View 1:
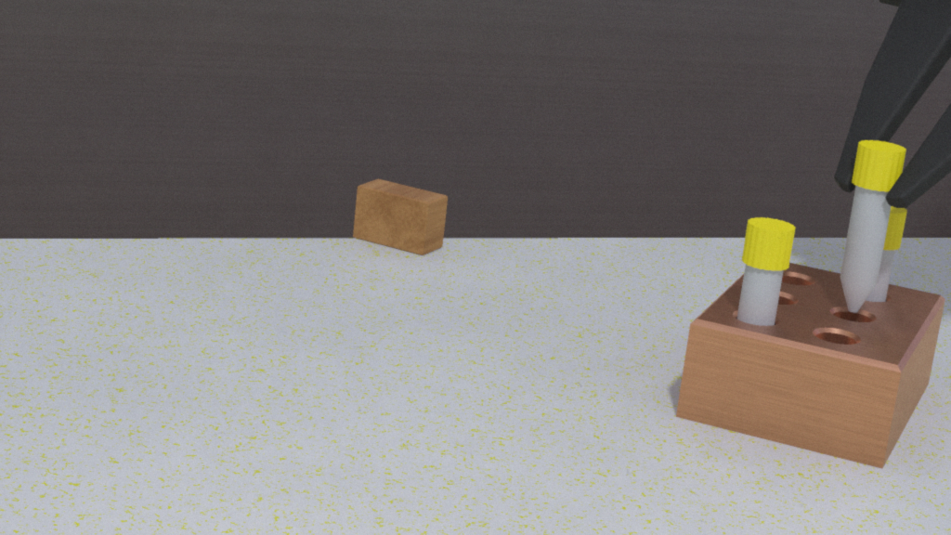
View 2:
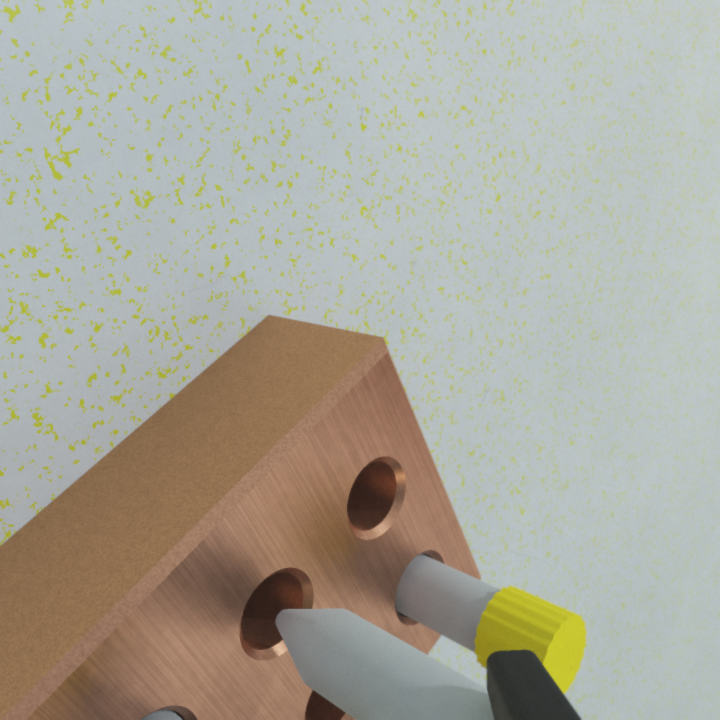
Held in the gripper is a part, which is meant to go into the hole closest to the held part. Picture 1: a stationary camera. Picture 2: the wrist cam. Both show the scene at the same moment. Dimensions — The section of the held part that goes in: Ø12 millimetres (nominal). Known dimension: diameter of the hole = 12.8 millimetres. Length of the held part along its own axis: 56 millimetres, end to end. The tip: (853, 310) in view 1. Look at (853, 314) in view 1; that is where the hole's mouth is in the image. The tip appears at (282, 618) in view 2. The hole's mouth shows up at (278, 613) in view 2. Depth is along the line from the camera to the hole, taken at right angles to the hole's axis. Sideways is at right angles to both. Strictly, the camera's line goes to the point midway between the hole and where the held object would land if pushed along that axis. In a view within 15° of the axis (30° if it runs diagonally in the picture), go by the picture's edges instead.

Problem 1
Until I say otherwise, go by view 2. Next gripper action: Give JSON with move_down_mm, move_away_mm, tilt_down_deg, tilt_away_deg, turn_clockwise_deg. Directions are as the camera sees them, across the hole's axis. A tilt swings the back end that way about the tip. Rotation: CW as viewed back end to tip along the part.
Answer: {"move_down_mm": -0.2, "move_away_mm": -0.2, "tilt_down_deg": 0, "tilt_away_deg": 0, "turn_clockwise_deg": 0}
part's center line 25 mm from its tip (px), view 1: (865, 238)
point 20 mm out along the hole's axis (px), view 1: (863, 256)
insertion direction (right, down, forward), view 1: [-0.11, 0.95, 0.30]
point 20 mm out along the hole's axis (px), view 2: (367, 671)
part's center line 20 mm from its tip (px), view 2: (374, 676)
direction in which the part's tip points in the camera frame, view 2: [-0.71, -0.16, 0.69]
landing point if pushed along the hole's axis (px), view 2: (278, 615)
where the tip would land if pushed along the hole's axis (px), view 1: (852, 314)
